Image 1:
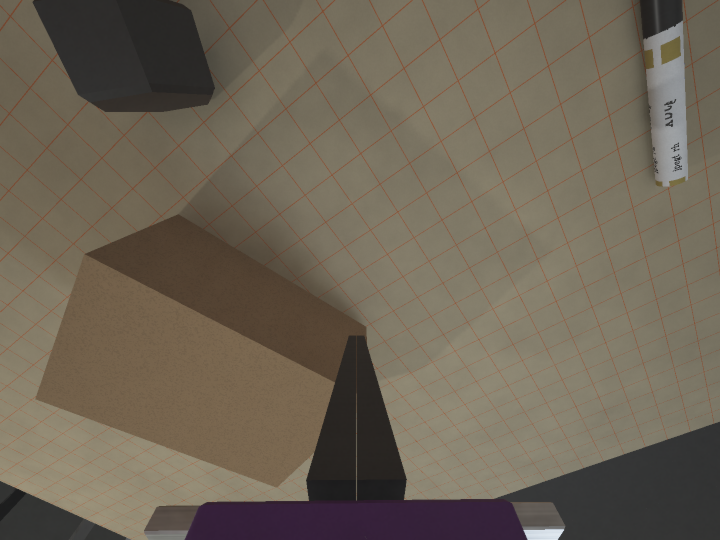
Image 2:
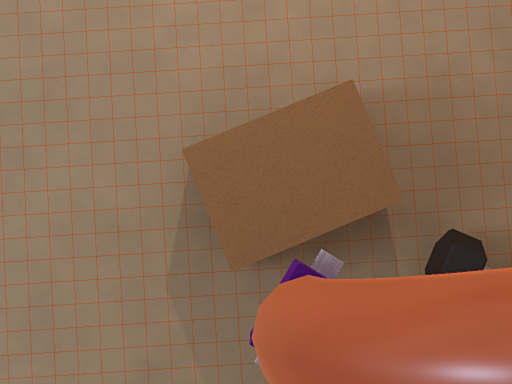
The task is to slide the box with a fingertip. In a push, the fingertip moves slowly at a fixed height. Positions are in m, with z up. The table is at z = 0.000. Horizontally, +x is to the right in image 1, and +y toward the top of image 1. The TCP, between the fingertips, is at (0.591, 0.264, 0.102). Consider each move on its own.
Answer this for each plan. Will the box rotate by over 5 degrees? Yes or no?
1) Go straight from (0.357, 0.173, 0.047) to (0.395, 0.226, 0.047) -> Yes
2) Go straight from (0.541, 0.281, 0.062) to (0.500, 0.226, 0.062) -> No
